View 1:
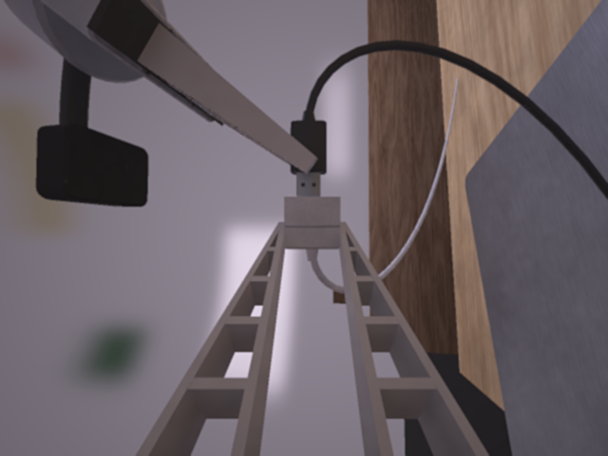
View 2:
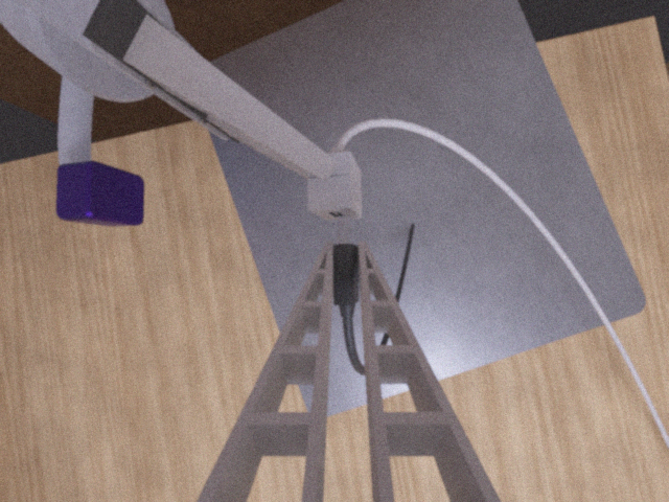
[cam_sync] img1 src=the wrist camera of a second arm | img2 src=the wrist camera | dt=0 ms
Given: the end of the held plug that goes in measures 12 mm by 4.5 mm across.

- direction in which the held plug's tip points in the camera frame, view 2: [-0.01, -1.00, 0.03]
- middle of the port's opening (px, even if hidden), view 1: (312, 199)
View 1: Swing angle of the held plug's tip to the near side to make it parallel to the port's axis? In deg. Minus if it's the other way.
0
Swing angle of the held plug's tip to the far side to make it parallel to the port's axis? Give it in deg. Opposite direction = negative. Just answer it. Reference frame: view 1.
0
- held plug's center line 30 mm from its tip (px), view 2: (346, 286)
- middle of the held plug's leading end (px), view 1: (308, 196)
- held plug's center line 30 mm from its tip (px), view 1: (308, 137)
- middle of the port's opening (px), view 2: (337, 214)
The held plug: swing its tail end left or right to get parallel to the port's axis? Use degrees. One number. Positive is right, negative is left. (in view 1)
0
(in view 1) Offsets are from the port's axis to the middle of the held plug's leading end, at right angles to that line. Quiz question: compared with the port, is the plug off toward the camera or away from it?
Away from it
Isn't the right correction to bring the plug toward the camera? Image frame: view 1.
Yes
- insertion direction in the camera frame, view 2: [-0.01, -1.00, 0.03]
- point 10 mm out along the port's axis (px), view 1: (312, 179)
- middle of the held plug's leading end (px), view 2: (346, 217)
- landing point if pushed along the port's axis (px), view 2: (346, 213)
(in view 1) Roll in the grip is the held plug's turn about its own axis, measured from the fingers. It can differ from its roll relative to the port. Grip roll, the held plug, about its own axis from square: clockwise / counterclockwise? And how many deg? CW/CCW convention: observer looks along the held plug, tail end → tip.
counterclockwise, 12 degrees
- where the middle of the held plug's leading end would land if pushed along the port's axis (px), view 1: (308, 200)
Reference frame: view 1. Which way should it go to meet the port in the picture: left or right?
Right
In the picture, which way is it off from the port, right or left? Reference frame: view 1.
left
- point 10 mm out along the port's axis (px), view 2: (337, 236)
